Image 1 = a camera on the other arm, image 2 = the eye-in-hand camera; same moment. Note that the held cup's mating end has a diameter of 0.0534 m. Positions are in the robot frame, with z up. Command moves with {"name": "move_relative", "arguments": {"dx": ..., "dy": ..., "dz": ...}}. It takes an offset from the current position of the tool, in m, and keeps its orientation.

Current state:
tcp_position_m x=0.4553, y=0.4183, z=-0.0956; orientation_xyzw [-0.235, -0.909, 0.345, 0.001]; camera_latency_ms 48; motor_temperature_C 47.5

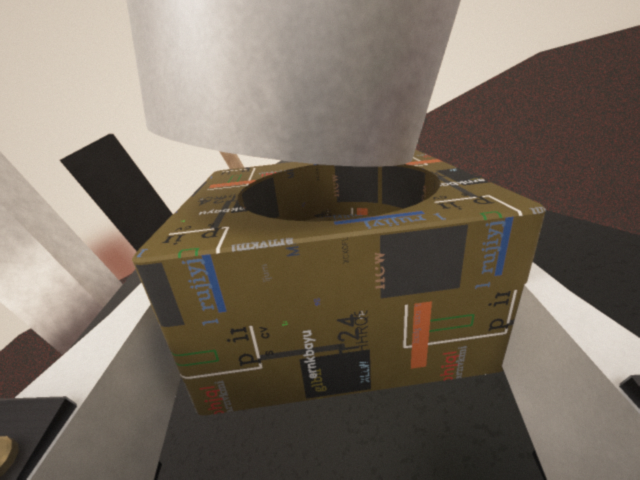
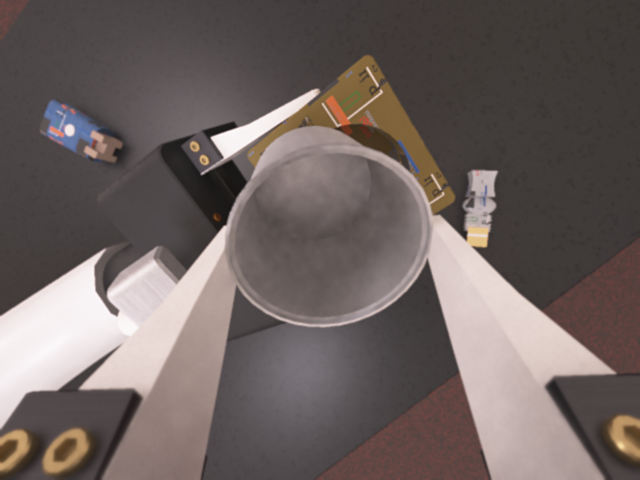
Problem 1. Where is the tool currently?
x=0.4553, y=0.4183, z=-0.0956

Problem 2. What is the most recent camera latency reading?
48 ms
